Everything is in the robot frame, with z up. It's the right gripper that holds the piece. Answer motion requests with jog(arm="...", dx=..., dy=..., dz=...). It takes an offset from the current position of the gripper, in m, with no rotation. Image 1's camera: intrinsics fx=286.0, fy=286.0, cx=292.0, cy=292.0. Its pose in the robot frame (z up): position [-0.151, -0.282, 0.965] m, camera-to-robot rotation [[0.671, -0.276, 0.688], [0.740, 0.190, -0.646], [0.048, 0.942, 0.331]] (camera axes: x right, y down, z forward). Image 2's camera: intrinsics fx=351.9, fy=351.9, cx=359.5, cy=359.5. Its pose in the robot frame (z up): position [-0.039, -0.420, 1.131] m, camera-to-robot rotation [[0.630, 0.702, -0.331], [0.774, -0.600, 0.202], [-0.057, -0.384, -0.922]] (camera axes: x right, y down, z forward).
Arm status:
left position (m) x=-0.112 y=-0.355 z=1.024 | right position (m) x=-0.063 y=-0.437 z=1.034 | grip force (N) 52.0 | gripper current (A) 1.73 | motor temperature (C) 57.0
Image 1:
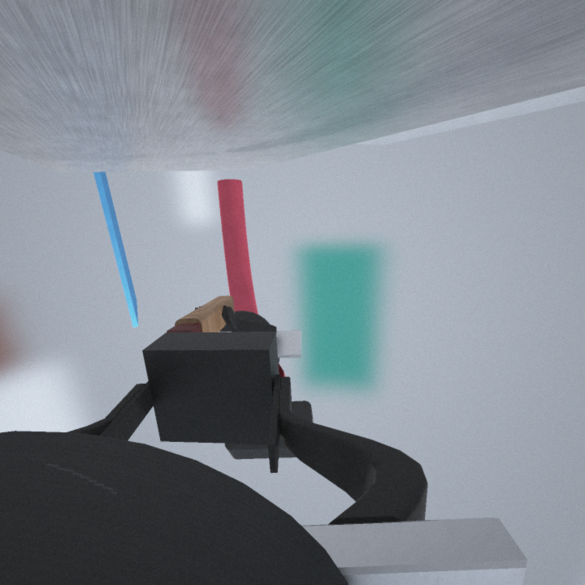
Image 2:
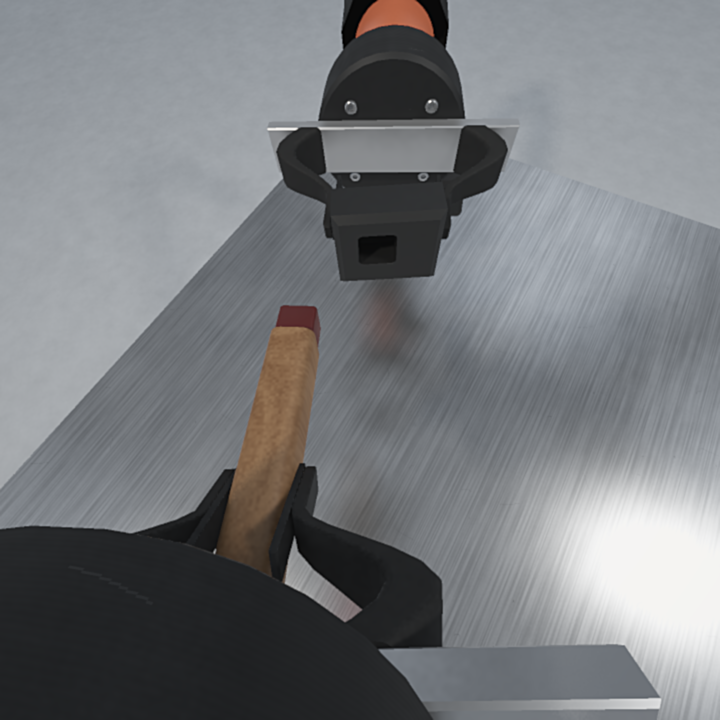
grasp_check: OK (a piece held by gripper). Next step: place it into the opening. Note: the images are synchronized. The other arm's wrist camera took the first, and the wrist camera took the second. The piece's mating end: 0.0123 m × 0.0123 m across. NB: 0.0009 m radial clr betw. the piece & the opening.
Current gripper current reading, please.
1.73 A
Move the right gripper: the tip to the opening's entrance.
jog(arm="right", dx=-0.005, dy=0.038, dz=-0.001)
